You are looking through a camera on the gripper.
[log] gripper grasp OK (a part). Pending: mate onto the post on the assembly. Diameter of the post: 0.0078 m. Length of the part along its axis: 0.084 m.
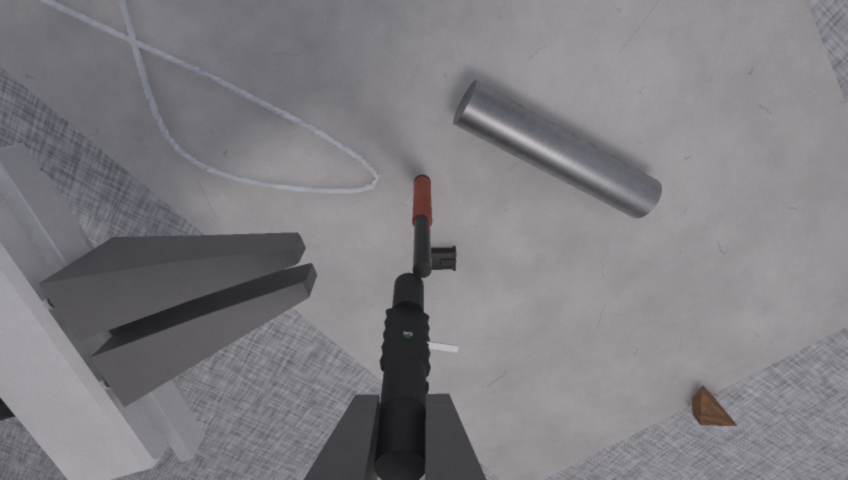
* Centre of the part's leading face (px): x=409, y=284
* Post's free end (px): x=422, y=270
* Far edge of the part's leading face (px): x=408, y=297
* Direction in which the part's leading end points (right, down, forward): [-0.02, -0.46, 0.89]
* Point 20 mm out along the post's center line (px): x=422, y=298
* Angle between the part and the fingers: 3°
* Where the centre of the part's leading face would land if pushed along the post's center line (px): x=409, y=283
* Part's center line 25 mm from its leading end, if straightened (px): x=407, y=322
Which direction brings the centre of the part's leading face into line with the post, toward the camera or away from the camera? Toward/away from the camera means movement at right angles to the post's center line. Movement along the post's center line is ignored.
Toward
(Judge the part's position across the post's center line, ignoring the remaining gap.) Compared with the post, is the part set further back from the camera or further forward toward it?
Further back
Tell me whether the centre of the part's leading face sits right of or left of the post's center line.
Left
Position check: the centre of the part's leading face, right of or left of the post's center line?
Left
